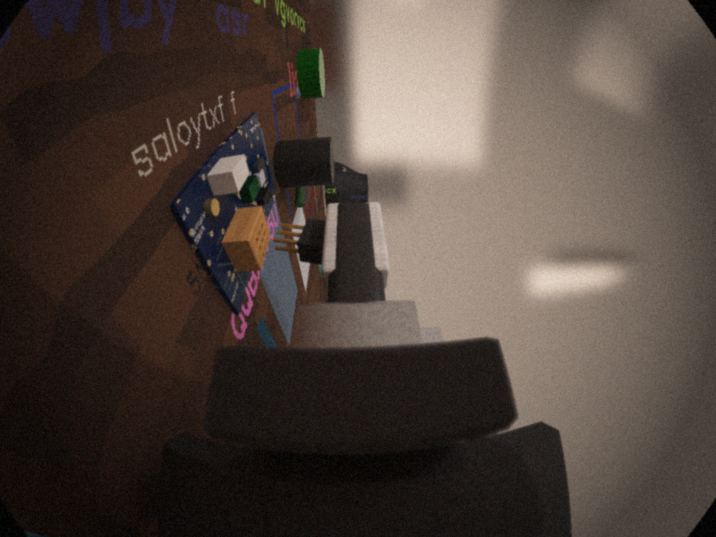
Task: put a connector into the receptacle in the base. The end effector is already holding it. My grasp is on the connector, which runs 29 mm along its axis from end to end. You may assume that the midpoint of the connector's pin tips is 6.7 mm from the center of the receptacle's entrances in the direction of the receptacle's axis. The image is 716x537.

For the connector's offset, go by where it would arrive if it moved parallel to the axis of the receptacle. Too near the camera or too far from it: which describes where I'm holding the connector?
Too near the camera.

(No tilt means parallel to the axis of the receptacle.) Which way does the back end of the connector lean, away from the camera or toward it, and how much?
Toward the camera, 5 degrees.

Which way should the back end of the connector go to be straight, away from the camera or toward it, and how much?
Away from the camera, 5 degrees.

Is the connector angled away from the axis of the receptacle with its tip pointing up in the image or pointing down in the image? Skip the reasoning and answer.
up

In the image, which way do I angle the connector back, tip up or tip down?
Tip down

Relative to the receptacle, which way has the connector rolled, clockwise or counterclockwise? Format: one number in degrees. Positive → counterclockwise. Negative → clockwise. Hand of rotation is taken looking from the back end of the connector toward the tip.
0

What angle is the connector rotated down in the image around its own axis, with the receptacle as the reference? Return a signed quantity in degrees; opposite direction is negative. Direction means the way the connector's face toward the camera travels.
0

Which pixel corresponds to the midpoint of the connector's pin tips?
[278, 236]

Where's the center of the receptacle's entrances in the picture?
[261, 237]

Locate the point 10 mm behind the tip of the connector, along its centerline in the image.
[307, 240]

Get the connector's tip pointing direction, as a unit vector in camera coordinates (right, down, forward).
[-0.99, -0.15, 0.05]

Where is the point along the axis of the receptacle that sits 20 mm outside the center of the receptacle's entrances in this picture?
[320, 234]

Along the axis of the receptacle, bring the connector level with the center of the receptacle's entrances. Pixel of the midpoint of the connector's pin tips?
[259, 237]
